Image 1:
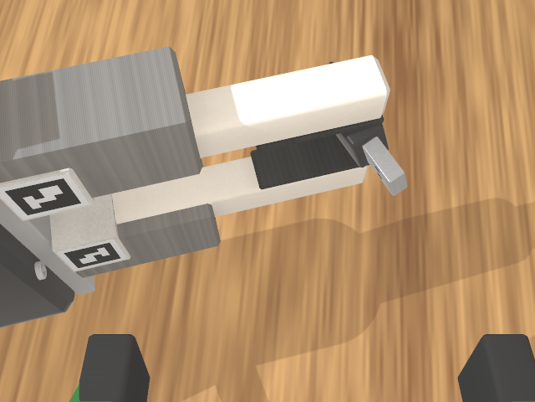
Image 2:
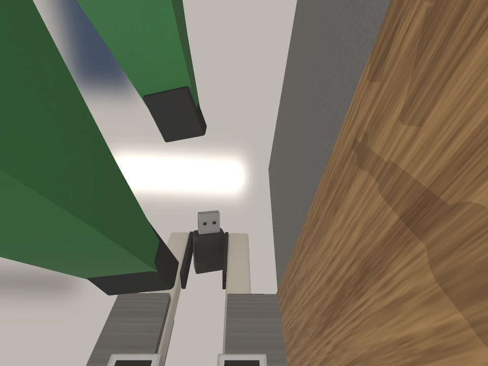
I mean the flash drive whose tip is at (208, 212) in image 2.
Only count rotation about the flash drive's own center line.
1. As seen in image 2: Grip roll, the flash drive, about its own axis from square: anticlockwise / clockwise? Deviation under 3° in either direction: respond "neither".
Anticlockwise
